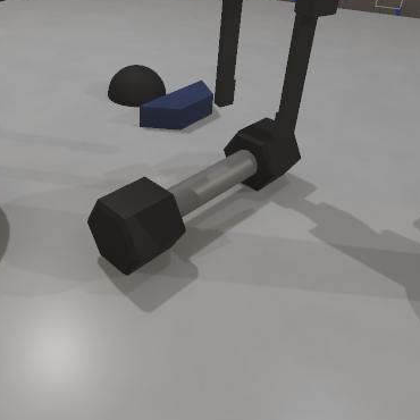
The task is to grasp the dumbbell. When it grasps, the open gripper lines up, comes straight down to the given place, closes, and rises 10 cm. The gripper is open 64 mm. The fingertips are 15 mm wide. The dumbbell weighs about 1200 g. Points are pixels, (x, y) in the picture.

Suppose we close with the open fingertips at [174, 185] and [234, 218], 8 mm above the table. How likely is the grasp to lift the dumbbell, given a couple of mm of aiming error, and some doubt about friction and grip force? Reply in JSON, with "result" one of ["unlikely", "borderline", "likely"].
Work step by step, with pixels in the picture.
Way in: clear.
The fingers overlap it by 29 mm from their tips.
Width at the pads: 24 mm
Once gripped, the pads press on it head-on.
Weight: about 1200 g
Center of mass: [207, 184], 1 mm horizontally from the middle of where it's gripped
The pads can hold that.
Answer: {"result": "likely"}
